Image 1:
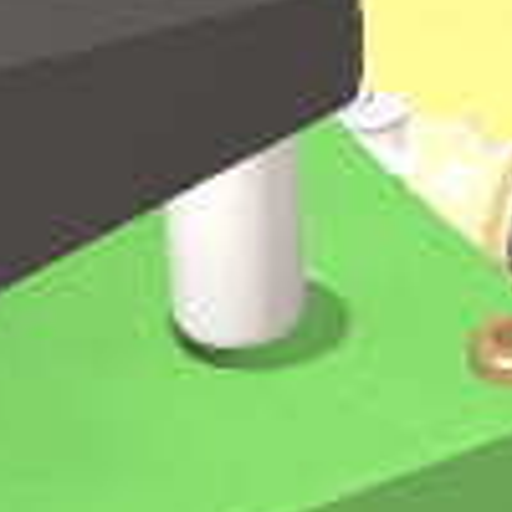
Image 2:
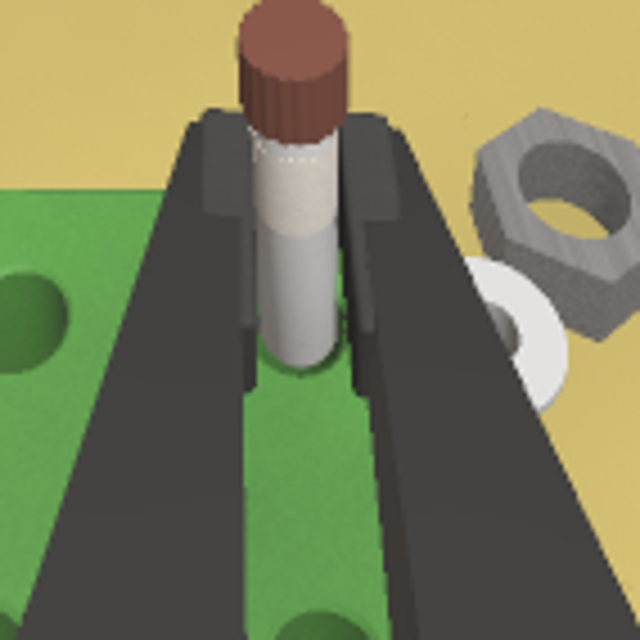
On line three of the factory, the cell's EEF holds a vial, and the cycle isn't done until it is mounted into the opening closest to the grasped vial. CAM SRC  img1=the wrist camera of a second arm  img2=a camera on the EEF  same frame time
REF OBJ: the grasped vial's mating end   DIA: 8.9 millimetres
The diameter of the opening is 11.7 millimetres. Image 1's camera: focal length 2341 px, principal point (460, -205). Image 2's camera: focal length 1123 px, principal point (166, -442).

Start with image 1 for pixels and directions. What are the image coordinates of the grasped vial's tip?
(240, 315)
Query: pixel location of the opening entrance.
(262, 314)
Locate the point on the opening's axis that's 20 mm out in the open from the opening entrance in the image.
(249, 50)
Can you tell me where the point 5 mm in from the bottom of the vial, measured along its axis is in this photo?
(234, 249)
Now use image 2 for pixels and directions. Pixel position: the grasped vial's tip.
(297, 330)
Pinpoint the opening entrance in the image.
(296, 319)
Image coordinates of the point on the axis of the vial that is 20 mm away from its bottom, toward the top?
(295, 213)
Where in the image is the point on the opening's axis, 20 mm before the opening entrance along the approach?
(301, 202)
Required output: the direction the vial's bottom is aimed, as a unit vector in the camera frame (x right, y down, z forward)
[0.06, 0.92, 0.40]
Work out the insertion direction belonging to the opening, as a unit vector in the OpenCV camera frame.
[0.02, 0.92, 0.40]
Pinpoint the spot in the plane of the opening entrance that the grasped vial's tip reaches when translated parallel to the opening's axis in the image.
(297, 334)
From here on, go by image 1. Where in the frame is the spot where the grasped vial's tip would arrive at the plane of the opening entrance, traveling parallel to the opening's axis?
(240, 322)
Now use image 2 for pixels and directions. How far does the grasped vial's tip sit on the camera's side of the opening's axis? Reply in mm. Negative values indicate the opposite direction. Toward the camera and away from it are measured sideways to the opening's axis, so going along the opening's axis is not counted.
1.7
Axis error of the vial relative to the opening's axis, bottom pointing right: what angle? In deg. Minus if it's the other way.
2
